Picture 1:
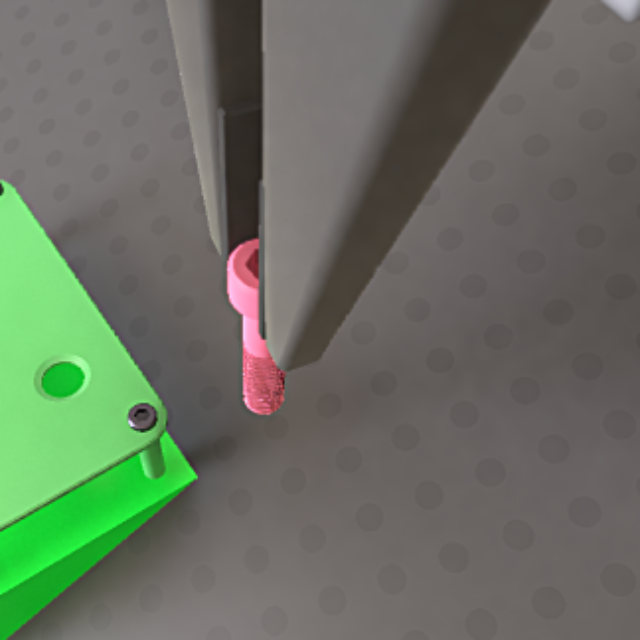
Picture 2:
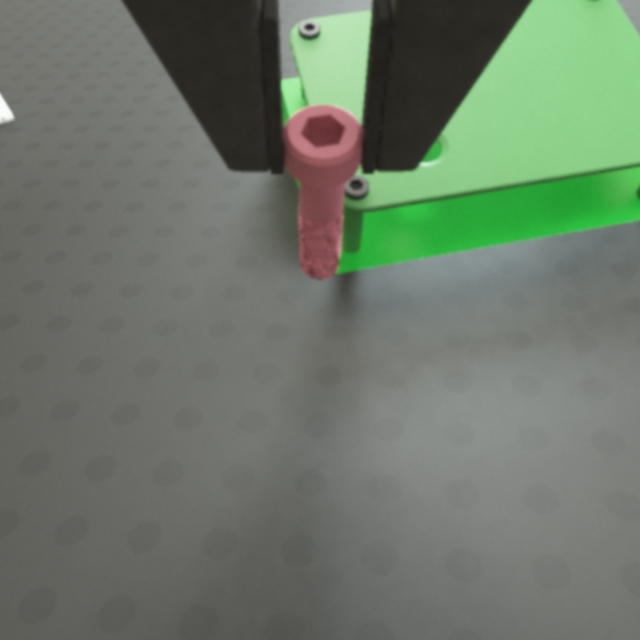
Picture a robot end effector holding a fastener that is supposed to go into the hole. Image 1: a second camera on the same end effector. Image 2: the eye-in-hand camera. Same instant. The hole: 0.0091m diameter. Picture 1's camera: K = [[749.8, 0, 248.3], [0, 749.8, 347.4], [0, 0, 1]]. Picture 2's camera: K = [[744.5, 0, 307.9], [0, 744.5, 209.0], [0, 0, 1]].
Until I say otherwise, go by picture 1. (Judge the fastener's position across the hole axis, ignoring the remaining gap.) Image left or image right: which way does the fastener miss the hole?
Image right
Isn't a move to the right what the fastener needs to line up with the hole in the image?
No
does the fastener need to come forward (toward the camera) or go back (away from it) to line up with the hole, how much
back, 18.3 mm
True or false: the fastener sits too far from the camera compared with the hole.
False
